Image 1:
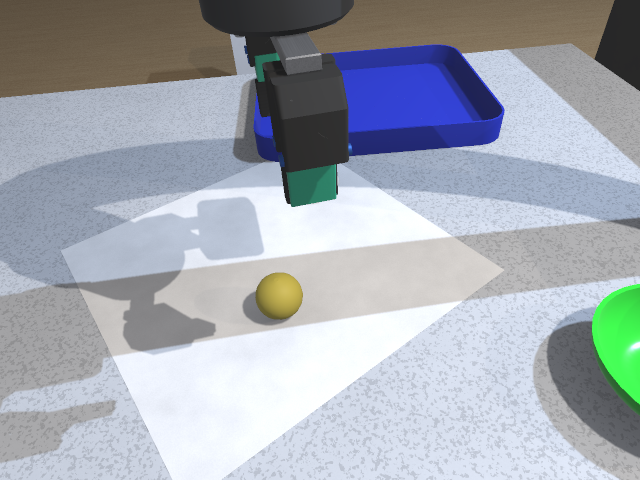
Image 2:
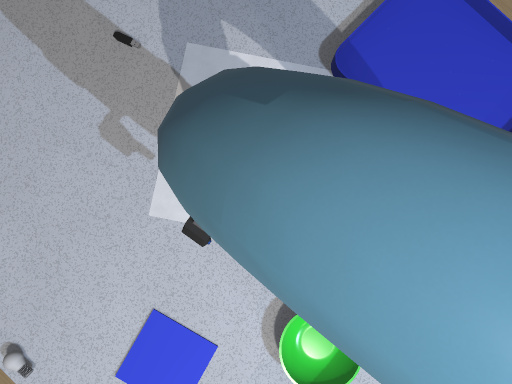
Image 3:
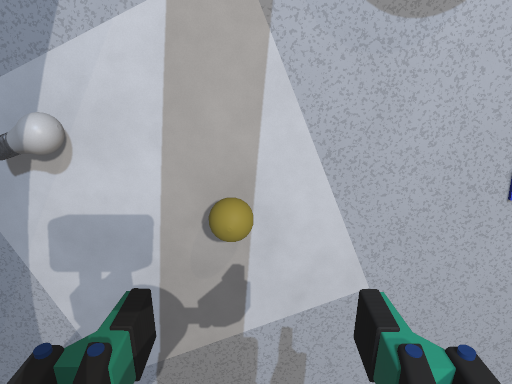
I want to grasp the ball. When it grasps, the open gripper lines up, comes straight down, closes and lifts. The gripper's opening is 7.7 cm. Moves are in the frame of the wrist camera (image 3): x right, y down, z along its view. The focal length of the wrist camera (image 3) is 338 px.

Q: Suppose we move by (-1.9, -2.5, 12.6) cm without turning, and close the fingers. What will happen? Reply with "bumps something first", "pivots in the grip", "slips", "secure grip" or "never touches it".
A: secure grip

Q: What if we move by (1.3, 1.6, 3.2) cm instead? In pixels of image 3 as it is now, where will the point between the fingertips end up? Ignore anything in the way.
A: (282, 322)

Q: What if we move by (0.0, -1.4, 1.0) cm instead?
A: (255, 270)

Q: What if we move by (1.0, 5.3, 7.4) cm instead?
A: (272, 358)

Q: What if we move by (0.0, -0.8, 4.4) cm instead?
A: (255, 266)
